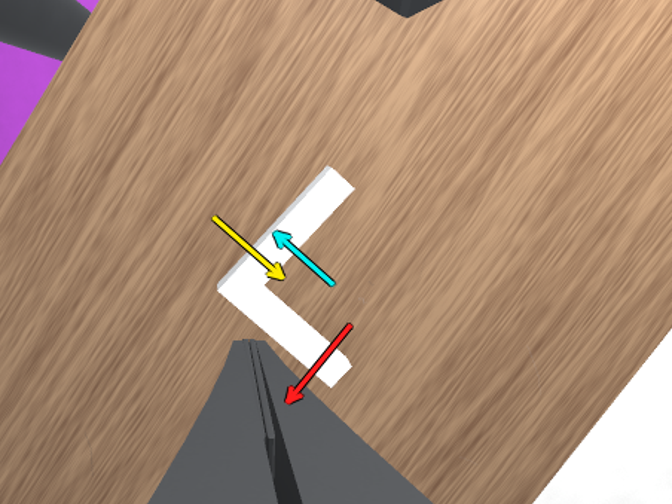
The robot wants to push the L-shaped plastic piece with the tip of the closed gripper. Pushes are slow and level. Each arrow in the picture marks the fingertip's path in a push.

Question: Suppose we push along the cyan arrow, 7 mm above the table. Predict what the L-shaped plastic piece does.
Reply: It slides, and turns counterclockwise by about 15° (seen from above).
